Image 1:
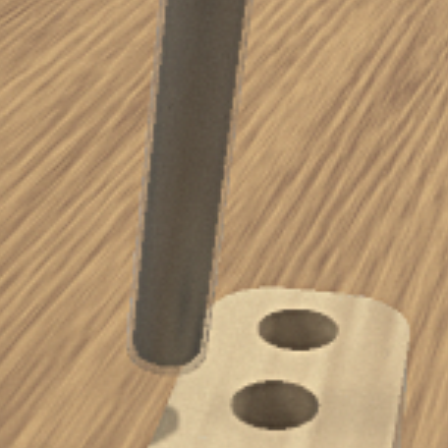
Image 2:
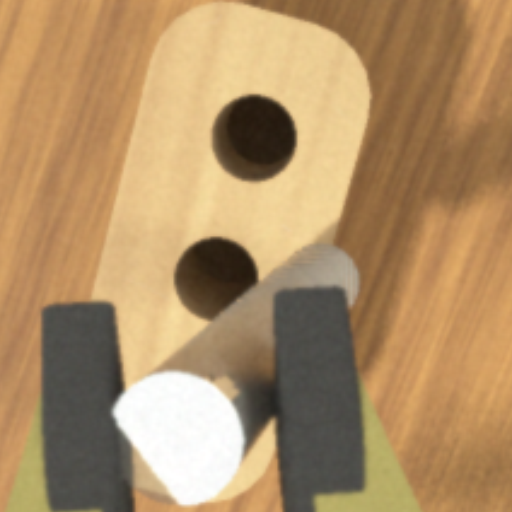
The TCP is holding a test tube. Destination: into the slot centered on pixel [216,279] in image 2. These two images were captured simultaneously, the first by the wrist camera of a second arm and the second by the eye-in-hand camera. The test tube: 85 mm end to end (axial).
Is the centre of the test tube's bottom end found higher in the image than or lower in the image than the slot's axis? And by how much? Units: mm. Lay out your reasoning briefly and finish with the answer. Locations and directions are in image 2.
Tip at (320,281), slot at (216,279)
Gap along the axis ≈ 7.8 mm
Pushed straight in, it lands at (320,273)
Its miss has a component of 6.2 px up in the image
Scale that way ≈ 8.1 px/mm
Offset = 6.2 / 8.1 = 0.8 mm
So: Higher, 0.8 mm

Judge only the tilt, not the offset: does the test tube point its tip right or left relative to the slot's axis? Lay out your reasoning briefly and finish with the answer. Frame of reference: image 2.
Tip at (320,281)
50 mm back along its center line: (254,353)
If it were straight, that would be at (321,352)
The difference has a component of 67.4 px left
At about 11.23 px/mm, that's 67.4 / 11.23 = 6.0 mm
Its tail end leans asin(6.0 / 50) = 7° that way, so its tip points right
So: Right

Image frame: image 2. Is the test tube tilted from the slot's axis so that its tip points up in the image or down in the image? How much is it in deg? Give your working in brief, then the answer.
Tip at (320,281)
50 mm back along its center line: (254,353)
If it were straight, that would be at (321,352)
The difference has a component of 2.5 px down in the image
At about 11.08 px/mm, that's 2.5 / 11.08 = 0.2 mm
Its tail end leans asin(0.2 / 50) = 0° that way
So: 0°
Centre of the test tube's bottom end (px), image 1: (165,356)
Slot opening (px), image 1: (274,404)
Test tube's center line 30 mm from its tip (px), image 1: (193,113)
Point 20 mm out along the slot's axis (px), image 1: (277,255)
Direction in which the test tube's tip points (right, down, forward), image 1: [-0.11, 0.87, 0.48]
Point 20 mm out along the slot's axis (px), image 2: (205,301)
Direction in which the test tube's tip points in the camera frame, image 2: [0.15, -0.22, 0.96]
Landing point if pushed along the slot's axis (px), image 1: (167,412)

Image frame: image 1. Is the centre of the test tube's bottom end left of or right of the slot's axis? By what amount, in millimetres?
Left, 12.7 mm

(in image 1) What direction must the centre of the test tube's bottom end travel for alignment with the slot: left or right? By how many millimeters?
Right, 12.7 mm
